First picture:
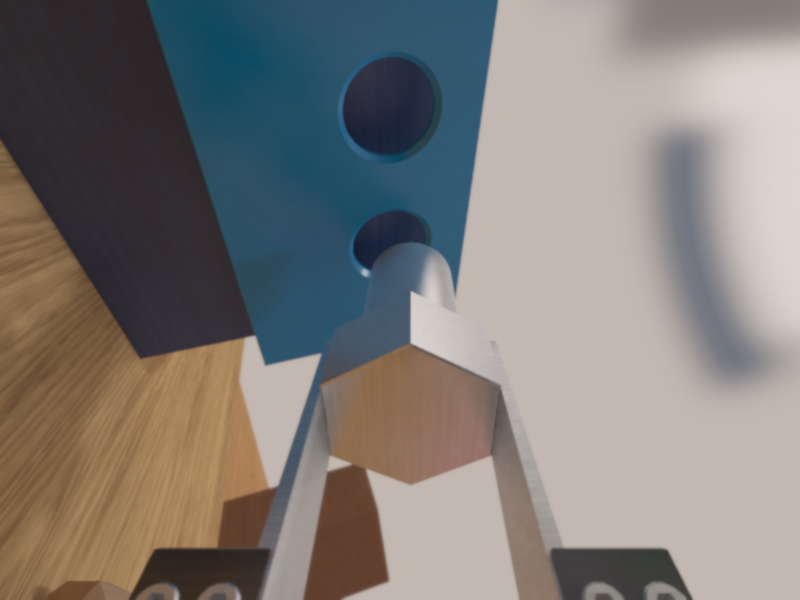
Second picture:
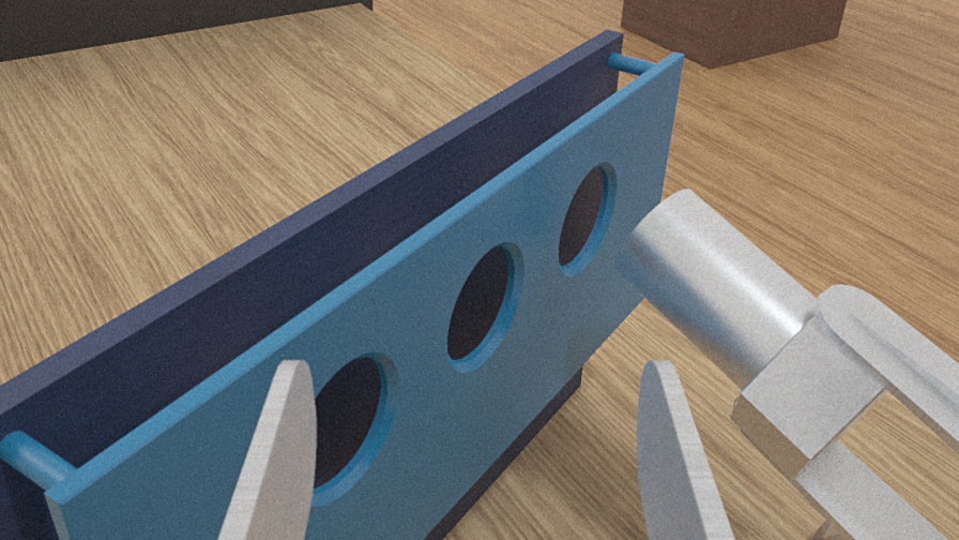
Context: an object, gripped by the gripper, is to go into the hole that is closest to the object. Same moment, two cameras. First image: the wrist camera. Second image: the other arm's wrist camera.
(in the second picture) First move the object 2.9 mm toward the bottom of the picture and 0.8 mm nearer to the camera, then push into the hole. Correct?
No. Tilt the object's rear end 22 degrees toward the top of the picture, pivoting on its tip. Then make that move, and guide it straight in.
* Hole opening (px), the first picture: [391, 246]
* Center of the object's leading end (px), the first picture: [410, 279]
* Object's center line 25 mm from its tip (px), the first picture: [410, 316]
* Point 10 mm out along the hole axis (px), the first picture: [398, 261]
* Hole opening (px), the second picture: [588, 219]
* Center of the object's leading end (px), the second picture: [654, 231]
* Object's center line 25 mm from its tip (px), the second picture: [721, 292]
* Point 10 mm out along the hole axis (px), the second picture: [620, 231]
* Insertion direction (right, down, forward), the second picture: [-0.83, -0.33, 0.45]
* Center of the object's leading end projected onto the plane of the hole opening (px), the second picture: [593, 210]
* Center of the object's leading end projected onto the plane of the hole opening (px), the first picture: [396, 250]
